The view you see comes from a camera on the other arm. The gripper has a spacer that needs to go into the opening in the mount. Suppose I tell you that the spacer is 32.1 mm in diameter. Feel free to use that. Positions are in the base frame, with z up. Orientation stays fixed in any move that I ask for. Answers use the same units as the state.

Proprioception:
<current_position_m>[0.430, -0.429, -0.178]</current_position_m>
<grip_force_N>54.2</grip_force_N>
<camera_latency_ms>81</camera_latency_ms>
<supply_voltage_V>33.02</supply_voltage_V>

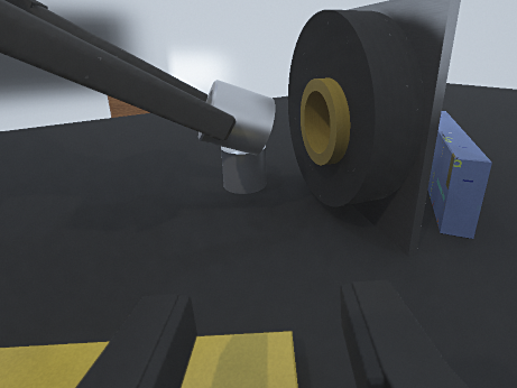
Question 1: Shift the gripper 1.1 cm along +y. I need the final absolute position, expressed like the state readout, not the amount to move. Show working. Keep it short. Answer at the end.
Now at [0.430, -0.429, -0.178]
Move by [0.000, 0.011, 0.000]
x: 0.430 + 0.000 = 0.430
y: -0.429 + 0.011 = -0.418
z: -0.178 + 0.000 = -0.178
Final answer: [0.430, -0.418, -0.178]
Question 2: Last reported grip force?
54.2 N
